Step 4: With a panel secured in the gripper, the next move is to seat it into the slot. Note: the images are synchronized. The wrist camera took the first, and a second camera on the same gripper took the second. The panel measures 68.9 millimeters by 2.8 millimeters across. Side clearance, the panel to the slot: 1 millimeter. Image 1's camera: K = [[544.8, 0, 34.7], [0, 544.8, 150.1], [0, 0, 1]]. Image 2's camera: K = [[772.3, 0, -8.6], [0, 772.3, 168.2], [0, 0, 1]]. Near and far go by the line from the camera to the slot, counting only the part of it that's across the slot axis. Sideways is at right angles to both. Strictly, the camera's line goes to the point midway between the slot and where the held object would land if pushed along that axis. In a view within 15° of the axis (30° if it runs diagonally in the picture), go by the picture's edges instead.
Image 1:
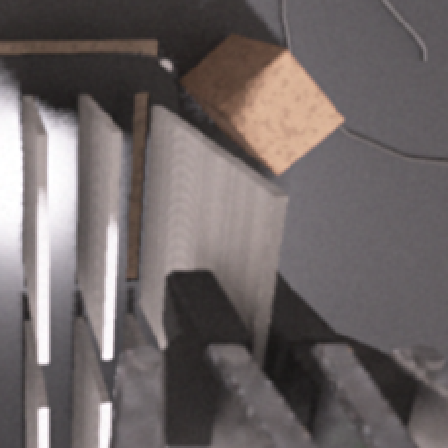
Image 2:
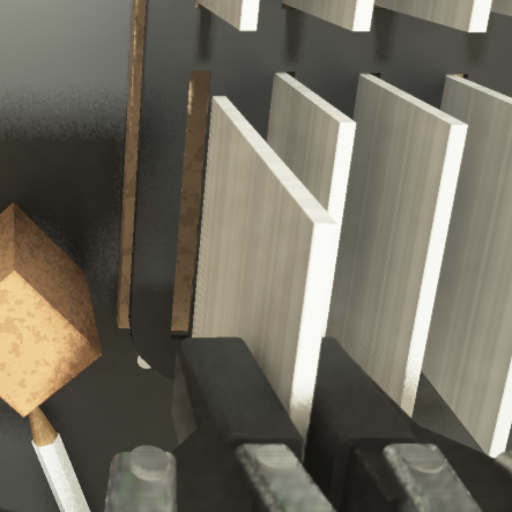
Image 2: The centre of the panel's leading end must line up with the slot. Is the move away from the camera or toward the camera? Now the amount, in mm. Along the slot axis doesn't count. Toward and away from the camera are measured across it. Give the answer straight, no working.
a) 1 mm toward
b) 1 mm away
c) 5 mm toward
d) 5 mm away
a

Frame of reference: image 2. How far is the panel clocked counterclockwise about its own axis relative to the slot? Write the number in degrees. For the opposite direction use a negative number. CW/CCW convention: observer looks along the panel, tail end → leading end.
0

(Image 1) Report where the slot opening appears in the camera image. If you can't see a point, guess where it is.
(137, 192)

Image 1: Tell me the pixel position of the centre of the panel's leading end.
(149, 210)

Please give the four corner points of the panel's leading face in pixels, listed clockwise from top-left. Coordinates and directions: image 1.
(151, 106), (160, 105), (147, 303), (139, 304)

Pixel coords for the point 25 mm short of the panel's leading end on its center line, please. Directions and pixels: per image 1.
(176, 247)

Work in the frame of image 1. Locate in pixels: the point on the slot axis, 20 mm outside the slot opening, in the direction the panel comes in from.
(154, 215)

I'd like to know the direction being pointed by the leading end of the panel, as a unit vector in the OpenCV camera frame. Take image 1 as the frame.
[-0.09, -0.30, 0.95]

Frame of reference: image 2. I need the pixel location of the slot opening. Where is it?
(189, 212)

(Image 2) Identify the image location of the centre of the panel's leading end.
(205, 246)

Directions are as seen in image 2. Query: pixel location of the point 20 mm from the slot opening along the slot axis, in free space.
(203, 245)

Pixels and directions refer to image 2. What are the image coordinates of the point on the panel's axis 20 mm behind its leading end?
(222, 286)

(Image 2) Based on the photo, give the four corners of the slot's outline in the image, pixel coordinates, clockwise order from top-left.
(190, 70), (211, 70), (188, 339), (170, 338)

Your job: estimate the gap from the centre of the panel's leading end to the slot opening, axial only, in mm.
18

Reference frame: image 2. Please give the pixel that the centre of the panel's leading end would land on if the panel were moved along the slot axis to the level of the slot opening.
(193, 216)

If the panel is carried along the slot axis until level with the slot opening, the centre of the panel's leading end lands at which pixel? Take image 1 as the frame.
(134, 189)
